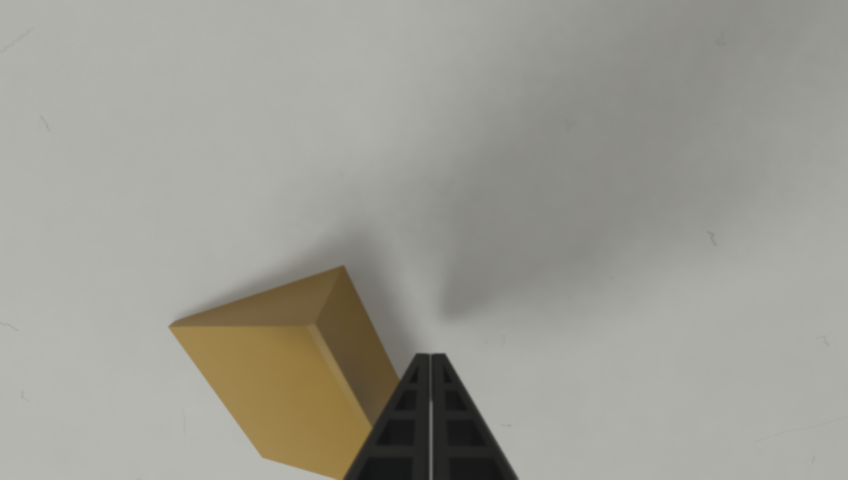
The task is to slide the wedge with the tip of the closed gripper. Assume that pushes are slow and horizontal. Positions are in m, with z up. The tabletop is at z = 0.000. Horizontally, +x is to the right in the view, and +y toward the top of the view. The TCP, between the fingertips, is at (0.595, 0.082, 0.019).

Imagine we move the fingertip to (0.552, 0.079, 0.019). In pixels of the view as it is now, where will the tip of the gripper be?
(268, 375)

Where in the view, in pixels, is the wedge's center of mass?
(312, 384)

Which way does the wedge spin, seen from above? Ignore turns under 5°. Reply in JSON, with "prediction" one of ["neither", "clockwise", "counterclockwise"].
{"prediction": "counterclockwise"}
